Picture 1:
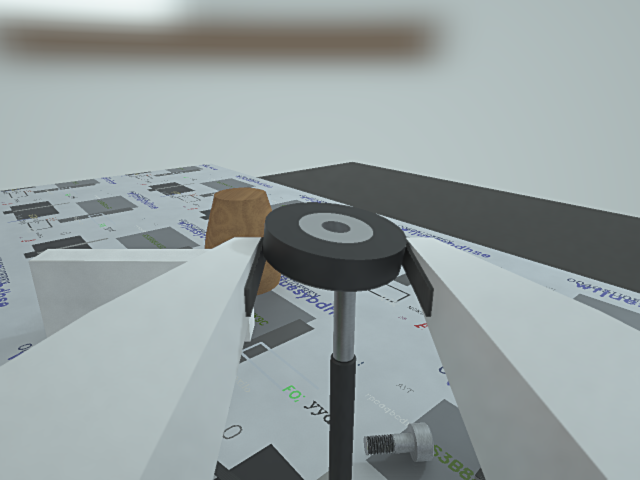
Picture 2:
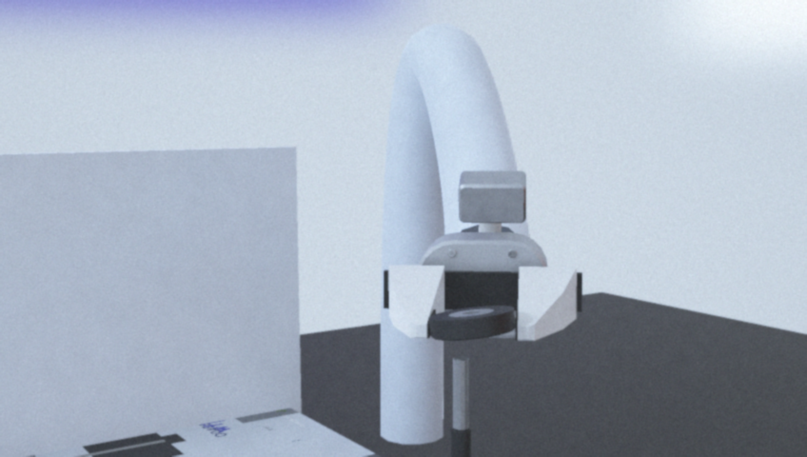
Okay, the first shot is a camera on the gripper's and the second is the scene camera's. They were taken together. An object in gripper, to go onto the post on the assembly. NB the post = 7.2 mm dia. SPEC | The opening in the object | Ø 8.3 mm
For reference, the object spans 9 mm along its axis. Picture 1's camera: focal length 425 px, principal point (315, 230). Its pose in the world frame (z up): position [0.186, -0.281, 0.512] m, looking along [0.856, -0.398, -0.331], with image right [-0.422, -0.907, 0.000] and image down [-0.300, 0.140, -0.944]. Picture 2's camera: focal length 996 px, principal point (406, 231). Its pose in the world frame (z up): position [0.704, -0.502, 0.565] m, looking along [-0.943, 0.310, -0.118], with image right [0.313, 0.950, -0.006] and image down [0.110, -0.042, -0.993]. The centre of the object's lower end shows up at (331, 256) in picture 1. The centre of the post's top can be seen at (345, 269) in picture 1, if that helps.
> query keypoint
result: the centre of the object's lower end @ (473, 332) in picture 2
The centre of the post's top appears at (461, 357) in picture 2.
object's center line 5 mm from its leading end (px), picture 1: (333, 241)
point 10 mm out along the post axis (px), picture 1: (346, 239)
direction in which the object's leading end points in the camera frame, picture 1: [-0.12, 0.91, 0.39]
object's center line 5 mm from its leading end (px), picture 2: (472, 322)
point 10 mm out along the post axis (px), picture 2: (461, 336)
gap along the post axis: 9.0 mm
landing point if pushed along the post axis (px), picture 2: (473, 352)
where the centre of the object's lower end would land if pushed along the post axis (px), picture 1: (331, 285)
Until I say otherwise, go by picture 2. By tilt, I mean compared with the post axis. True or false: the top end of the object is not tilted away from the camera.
False
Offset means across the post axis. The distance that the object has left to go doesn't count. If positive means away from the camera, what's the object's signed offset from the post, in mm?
+10.9 mm
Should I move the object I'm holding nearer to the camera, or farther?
I should move it nearer.
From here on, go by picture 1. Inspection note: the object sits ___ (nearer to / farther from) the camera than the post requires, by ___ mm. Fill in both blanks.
Nearer to, 11.5 mm
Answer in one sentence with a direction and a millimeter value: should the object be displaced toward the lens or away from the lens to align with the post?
It should be displaced 11.5 mm away from the lens.
